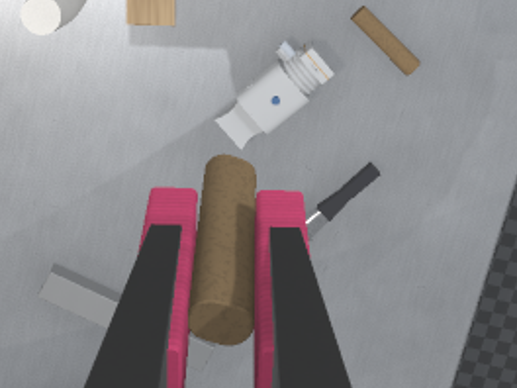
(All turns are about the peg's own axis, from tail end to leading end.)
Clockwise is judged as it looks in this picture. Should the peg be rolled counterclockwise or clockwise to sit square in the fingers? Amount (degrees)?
18° counterclockwise
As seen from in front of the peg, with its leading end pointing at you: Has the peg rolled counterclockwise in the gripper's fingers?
yes
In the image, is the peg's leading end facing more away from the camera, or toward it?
away
